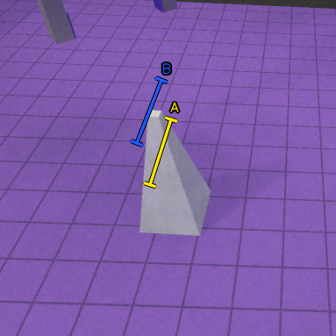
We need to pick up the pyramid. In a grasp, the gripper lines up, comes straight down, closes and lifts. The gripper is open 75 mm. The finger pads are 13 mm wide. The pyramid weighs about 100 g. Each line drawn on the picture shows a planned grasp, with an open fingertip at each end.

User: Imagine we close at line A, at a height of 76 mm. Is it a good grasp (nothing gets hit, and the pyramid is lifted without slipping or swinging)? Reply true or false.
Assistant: true
